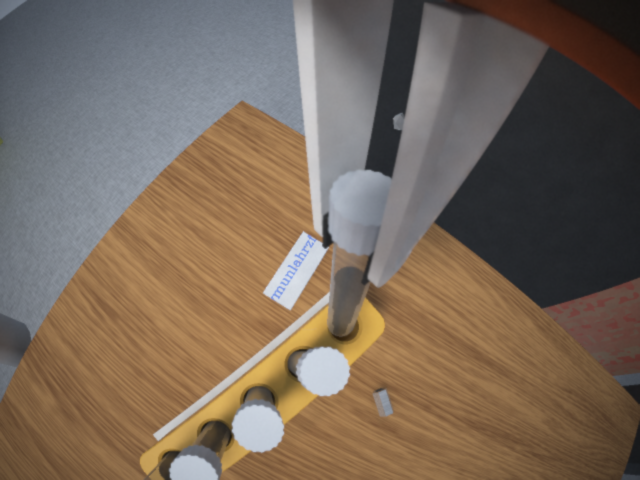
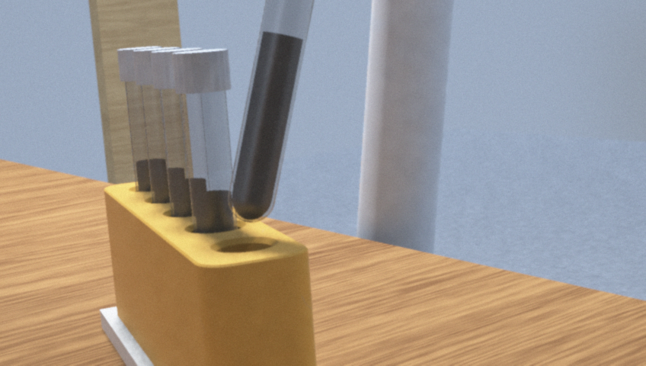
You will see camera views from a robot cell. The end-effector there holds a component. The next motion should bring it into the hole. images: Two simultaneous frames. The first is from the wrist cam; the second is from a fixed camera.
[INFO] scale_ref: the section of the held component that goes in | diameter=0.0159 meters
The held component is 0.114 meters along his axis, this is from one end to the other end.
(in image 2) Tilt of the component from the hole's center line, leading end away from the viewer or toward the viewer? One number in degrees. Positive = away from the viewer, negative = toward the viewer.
-4
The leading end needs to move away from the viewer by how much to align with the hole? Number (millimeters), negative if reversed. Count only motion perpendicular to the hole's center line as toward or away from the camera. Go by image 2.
-5
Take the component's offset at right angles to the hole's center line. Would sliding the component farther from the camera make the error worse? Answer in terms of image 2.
Yes
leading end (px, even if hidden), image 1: [340, 326]
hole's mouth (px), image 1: [345, 326]
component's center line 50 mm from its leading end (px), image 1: [347, 293]
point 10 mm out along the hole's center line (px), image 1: [349, 325]
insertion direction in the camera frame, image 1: [-0.19, 0.35, 0.92]
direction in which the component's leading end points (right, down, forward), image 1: [-0.01, 0.55, 0.84]
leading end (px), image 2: [247, 221]
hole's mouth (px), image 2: [244, 244]
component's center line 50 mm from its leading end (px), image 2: [275, 74]
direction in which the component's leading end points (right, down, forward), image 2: [-0.19, 0.98, 0.08]
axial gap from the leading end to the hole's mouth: 7 mm
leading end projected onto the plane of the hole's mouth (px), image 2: [248, 240]
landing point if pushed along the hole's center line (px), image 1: [337, 327]
